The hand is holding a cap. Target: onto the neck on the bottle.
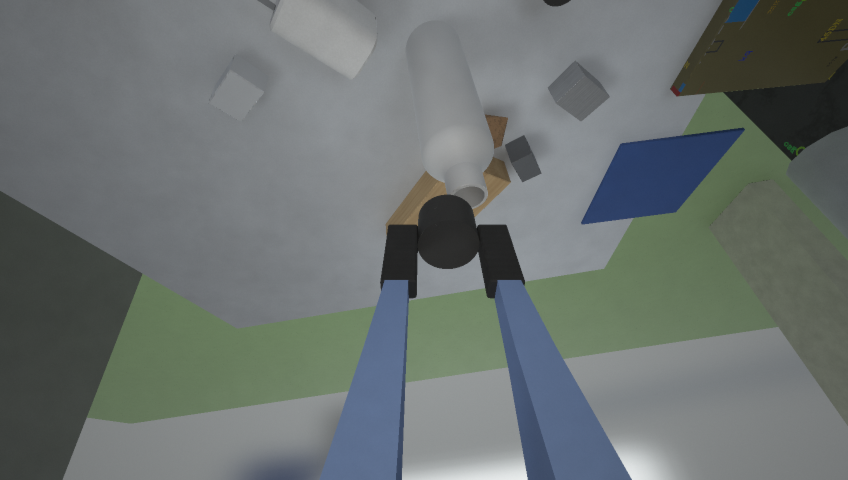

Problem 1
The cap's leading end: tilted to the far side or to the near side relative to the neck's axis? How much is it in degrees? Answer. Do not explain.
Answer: far side, 19.6 degrees
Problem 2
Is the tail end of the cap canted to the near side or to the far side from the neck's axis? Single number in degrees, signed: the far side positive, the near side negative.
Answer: -19.6
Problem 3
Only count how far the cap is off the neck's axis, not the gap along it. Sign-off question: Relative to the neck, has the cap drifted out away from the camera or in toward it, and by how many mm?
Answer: In toward the camera, 2 mm
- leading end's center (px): (446, 218)
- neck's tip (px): (468, 197)
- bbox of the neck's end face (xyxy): [448, 183, 488, 210]
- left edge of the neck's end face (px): (448, 202)
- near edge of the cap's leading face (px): (440, 194)
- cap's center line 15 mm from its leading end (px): (448, 242)
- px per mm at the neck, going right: 2.6
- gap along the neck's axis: 9 mm
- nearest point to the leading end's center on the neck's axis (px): (472, 216)
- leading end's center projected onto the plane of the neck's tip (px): (442, 199)
